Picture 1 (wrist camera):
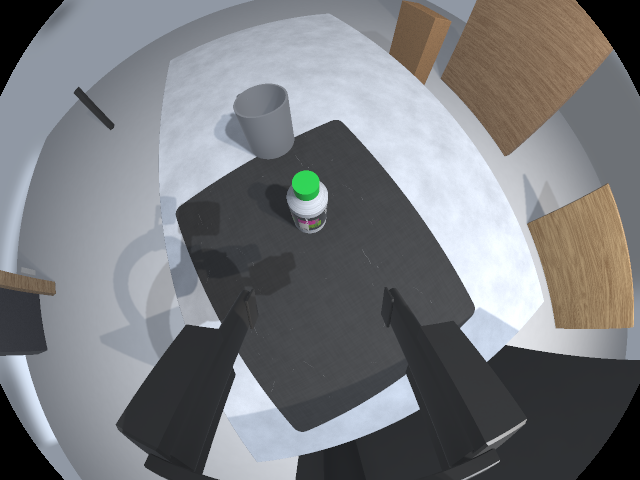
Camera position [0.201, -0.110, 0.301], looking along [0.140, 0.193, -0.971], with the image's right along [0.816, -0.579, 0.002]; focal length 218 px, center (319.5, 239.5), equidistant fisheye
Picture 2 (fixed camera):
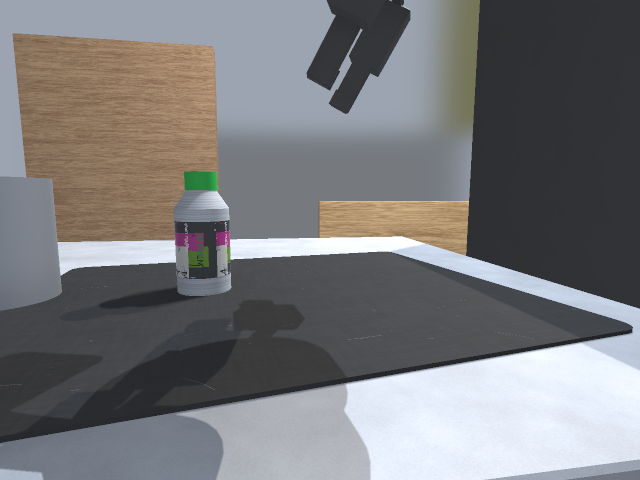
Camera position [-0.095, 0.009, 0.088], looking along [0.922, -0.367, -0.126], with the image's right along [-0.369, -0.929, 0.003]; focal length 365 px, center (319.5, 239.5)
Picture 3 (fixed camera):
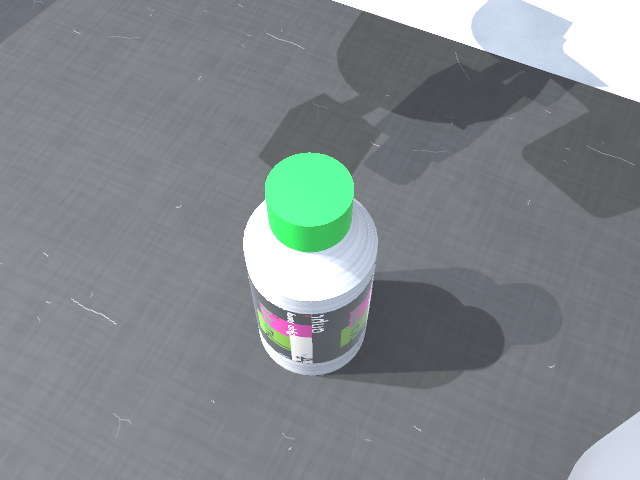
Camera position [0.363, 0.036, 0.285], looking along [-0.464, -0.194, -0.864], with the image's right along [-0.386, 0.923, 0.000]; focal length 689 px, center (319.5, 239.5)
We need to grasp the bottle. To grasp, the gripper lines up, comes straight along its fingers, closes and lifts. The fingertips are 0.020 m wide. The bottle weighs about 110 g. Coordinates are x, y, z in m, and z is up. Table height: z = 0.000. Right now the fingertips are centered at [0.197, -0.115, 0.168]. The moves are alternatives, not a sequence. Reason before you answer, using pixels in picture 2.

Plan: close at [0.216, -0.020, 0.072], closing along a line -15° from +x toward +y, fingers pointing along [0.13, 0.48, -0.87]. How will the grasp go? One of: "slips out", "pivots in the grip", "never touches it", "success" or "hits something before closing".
Open fingertips: [220, 211] and [203, 216]
Their height above the table: 0.072 m
Way in: a finger hits the bottle at [217, 193].
Answer: hits something before closing

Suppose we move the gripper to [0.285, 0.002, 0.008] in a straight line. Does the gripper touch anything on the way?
Path of the gripper's tip: [329, 98] to [185, 274]
Height above the table: 0.168 m to 0.008 m
After 0.146 m, a finger hits the bottle at [195, 220].
Answer: Yes
